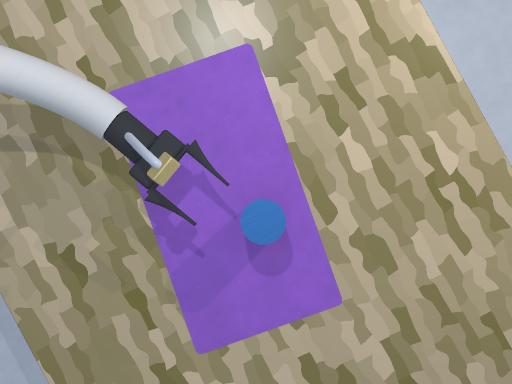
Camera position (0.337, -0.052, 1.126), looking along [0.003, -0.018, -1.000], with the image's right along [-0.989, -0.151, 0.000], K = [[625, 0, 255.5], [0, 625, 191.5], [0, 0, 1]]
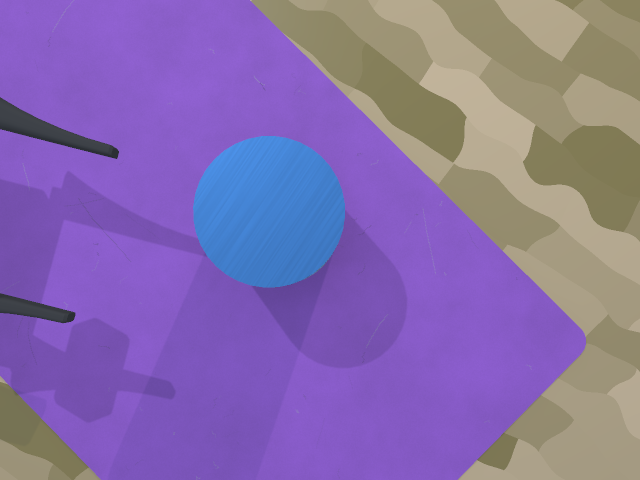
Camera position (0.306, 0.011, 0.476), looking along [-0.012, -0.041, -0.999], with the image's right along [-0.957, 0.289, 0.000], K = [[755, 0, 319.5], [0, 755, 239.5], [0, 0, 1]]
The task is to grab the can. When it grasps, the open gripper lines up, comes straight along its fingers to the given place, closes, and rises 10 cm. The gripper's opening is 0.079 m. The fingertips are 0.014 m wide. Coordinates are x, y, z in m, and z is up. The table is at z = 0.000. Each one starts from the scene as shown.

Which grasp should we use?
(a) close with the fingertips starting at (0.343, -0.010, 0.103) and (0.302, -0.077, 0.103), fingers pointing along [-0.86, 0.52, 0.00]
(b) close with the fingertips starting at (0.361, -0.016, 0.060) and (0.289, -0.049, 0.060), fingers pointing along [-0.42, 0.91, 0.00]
(b)
